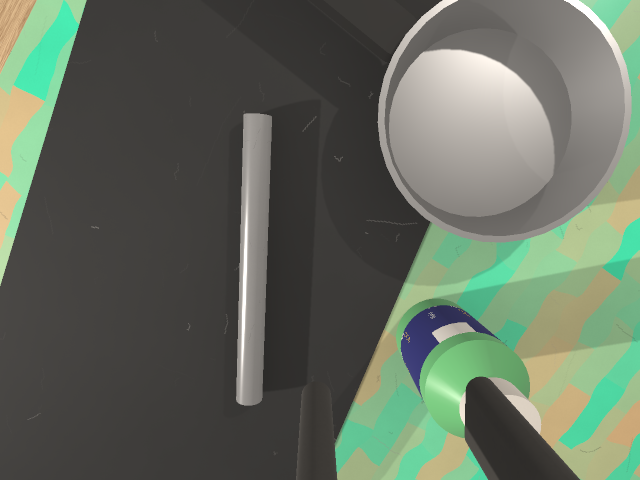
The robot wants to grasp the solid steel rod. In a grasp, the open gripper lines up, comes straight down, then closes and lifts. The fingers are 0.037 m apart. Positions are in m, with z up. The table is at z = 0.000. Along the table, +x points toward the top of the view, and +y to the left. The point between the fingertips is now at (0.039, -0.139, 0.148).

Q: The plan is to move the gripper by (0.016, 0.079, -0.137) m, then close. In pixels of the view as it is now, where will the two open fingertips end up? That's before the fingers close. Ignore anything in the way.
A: (191, 264) and (253, 262)

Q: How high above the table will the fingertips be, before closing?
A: 0.011 m

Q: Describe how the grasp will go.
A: A finger hits the solid steel rod on the way in.

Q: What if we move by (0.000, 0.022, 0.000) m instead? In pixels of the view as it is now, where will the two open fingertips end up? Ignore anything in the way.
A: (252, 417) and (385, 413)

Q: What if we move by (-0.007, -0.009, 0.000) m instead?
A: (364, 438) and (496, 434)

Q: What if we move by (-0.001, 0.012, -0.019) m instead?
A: (292, 387) and (406, 383)

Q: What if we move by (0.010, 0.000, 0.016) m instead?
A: (334, 417) and (491, 412)

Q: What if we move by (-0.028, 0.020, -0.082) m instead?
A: (283, 375) and (360, 373)
